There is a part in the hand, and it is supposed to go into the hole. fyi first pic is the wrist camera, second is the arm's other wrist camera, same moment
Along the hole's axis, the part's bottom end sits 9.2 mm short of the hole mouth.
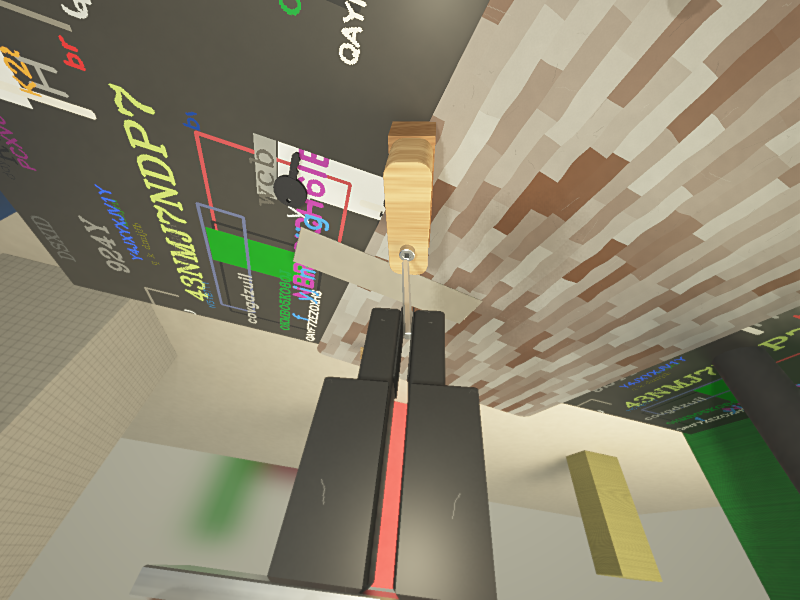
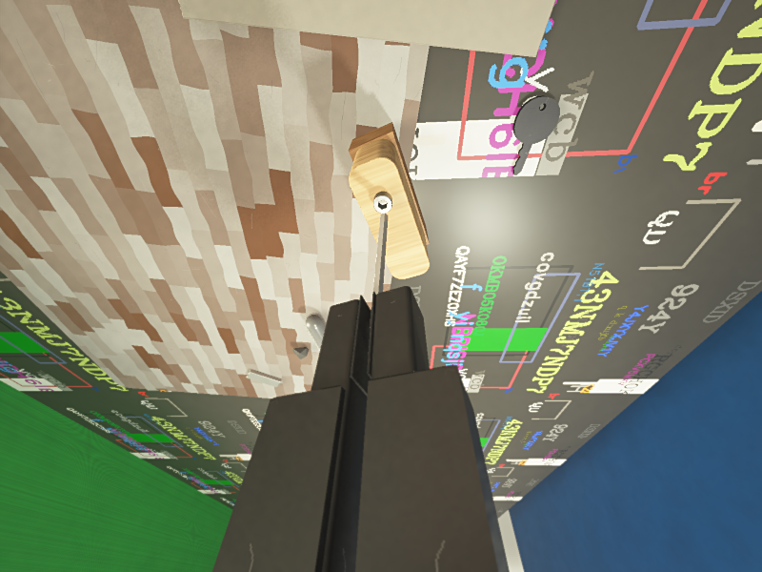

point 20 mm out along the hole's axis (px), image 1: (404, 276)
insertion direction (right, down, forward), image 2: [0.03, -0.66, 0.75]
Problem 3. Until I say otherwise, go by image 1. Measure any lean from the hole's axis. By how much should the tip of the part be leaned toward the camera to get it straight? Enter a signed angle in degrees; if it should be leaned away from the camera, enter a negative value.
10°
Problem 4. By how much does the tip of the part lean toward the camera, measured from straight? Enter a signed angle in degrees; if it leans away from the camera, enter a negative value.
-10°
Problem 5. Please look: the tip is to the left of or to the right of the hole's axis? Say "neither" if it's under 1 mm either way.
neither
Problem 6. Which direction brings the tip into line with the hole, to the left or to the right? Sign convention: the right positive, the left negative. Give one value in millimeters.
0.4
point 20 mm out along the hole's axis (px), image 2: (381, 223)
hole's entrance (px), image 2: (382, 204)
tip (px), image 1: (405, 262)
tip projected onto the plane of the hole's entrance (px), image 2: (384, 208)
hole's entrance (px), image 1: (406, 256)
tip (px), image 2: (384, 216)
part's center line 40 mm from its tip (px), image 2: (379, 275)
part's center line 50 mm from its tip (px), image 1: (407, 313)
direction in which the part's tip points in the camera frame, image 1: [0.00, -0.61, 0.79]
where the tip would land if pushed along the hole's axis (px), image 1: (406, 253)
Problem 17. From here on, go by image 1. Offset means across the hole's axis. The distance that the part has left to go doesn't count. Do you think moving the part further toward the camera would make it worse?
Yes
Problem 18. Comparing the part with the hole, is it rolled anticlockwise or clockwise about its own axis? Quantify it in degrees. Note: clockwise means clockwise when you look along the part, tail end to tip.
Hard to tell from this view: somewhere between 7 degrees clockwise and 22 degrees anticlockwise. A closer look or another angle would help.
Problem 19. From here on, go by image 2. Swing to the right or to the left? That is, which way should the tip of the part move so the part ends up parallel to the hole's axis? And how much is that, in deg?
left, 1 degree
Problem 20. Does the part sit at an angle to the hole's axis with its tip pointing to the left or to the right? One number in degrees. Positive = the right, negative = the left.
1
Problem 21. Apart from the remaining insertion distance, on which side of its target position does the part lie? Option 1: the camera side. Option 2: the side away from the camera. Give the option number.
2
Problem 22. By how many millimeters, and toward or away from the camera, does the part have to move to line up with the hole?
1.9 mm toward the camera.
